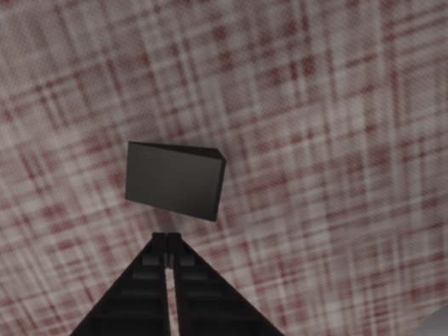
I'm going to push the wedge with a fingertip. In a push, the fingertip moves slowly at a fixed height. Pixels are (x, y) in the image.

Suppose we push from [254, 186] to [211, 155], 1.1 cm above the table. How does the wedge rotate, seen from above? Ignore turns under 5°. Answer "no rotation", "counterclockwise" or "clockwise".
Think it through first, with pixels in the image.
In the image, it goes mostly left.
The center of mass is at [182, 179].
The push's line passes above the center of mass.
Pushing left, above the center of mass, turns it counterclockwise.
Answer: counterclockwise
